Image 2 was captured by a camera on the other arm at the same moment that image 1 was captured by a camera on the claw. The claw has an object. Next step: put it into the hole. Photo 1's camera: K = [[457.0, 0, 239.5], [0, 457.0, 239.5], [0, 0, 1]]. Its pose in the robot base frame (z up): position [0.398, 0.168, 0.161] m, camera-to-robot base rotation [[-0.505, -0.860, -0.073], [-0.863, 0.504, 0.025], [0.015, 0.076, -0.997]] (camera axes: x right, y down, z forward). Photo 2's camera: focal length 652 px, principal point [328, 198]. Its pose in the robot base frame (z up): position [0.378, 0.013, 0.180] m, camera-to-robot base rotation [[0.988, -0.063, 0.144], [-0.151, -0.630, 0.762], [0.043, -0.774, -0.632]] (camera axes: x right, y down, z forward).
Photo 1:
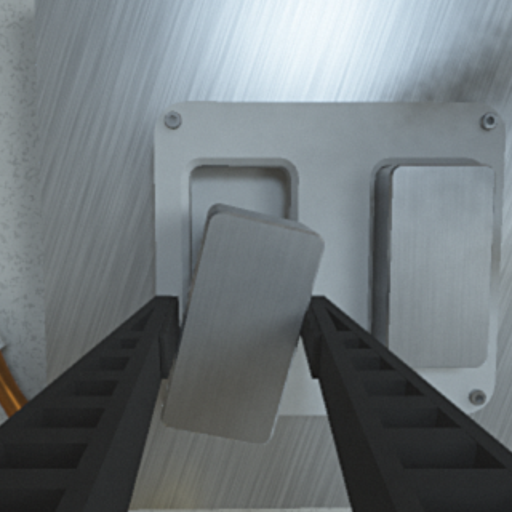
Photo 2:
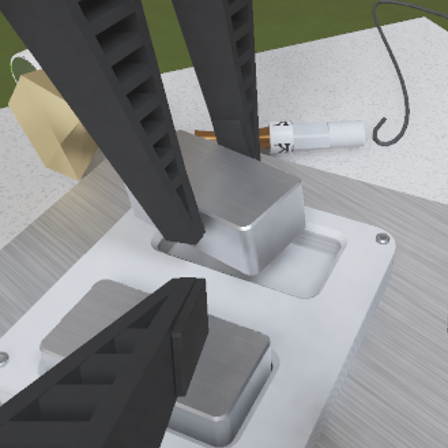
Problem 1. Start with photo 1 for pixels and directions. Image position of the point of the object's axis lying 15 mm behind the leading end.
[239, 326]
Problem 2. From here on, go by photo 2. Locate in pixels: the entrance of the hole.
[250, 240]
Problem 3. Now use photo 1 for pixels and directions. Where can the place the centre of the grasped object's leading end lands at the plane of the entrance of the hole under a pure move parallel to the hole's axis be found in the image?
[236, 305]
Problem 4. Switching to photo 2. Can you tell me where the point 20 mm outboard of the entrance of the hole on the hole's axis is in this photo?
[248, 194]
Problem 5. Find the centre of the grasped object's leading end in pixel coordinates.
[218, 220]
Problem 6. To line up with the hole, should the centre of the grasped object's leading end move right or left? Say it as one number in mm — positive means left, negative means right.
-10.1
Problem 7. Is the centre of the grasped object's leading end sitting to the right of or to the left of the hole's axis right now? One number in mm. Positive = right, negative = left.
-10.1
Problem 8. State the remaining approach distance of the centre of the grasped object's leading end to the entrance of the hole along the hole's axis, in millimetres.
3.7 mm
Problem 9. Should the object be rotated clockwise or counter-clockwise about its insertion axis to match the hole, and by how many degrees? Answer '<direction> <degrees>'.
counter-clockwise 13.7
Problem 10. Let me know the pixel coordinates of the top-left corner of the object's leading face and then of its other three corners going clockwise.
[133, 215], [189, 173], [307, 226], [254, 277]
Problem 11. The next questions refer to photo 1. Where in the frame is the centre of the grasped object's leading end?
[236, 308]
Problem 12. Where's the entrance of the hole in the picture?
[240, 263]
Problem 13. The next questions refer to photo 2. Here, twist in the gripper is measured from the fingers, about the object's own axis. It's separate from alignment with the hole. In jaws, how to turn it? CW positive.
-13.9°
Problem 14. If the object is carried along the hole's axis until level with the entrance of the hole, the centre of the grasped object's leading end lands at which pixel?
[219, 228]
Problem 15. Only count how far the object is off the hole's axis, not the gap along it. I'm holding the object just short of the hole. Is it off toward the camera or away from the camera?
It's off away from the camera.
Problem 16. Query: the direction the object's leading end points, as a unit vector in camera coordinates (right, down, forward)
[0.05, 0.77, 0.64]
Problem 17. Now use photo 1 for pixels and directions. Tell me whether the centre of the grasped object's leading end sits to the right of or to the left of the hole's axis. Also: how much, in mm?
1.0 mm left
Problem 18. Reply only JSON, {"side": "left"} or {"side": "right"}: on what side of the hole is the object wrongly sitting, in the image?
{"side": "left"}
